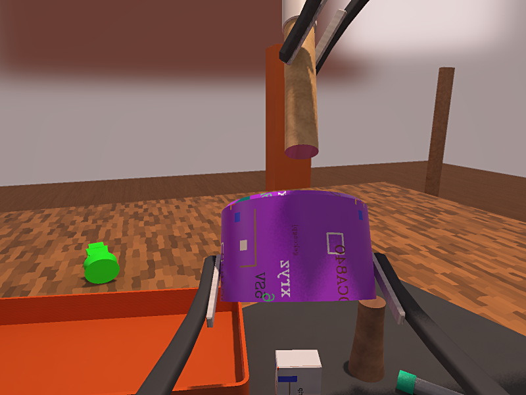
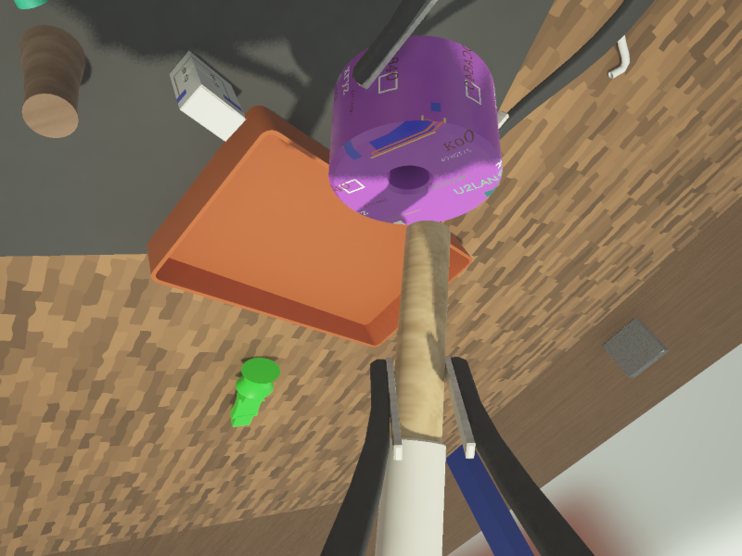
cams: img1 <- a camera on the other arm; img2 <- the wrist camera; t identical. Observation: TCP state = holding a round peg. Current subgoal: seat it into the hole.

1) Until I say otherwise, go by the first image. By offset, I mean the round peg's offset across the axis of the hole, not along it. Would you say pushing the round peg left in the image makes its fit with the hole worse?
No
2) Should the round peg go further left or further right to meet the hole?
left
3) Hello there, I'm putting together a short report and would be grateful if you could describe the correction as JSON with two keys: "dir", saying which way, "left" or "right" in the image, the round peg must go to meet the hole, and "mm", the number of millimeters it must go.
{"dir": "left", "mm": 2}
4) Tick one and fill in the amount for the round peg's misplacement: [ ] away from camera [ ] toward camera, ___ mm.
Toward camera, 7 mm
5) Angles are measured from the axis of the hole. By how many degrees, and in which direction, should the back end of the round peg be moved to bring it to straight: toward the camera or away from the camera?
4.1°, toward the camera
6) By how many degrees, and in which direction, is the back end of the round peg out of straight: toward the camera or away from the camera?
4.1°, away from the camera
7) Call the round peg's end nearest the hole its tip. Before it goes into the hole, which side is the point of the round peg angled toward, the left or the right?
It's angled toward the left.
